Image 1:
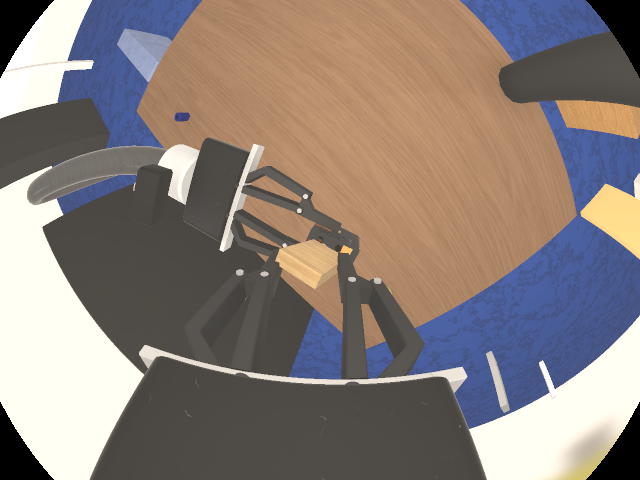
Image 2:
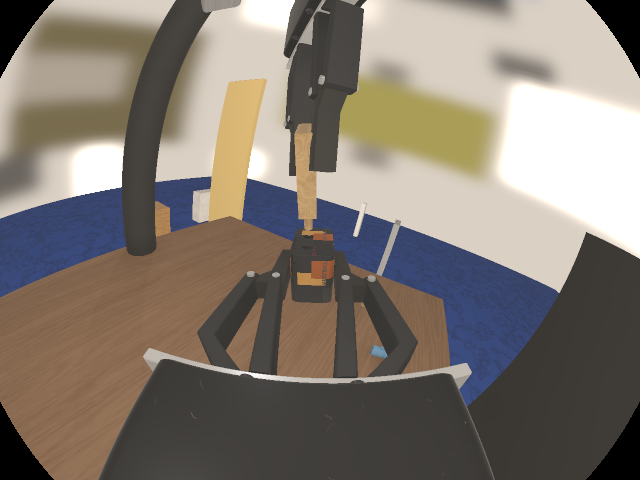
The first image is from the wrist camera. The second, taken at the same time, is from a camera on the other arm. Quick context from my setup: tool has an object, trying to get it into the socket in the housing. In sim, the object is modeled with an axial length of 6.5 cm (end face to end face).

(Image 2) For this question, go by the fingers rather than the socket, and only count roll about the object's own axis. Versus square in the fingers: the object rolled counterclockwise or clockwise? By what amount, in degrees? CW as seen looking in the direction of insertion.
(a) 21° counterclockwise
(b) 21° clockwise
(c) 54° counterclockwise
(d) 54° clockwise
b

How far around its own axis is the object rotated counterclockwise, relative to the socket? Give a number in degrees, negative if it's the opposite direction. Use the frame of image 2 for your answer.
2

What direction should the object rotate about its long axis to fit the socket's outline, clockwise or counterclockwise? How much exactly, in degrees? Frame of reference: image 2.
clockwise, 2°

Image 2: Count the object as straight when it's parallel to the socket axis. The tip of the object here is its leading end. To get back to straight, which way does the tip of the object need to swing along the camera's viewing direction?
Toward the camera

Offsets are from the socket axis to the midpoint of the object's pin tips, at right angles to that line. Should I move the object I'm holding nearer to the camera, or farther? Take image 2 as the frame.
I should move it nearer.

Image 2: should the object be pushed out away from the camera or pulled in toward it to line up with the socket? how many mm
pulled in toward the camera, 5.6 mm

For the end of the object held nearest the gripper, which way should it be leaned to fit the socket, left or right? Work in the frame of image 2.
right

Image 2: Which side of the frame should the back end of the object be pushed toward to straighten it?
Right
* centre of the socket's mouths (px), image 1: (329, 244)
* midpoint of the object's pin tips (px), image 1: (332, 251)
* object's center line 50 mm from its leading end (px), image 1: (307, 263)
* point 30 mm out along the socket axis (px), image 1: (324, 254)
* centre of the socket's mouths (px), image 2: (307, 241)
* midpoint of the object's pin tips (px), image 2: (308, 220)
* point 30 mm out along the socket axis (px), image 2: (308, 200)
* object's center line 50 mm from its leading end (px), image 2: (306, 152)
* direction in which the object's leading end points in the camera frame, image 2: [0.00, 0.78, 0.63]
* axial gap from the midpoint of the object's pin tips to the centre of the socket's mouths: 13.8 mm
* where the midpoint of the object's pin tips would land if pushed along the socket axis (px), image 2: (308, 238)
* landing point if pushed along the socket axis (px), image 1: (334, 246)
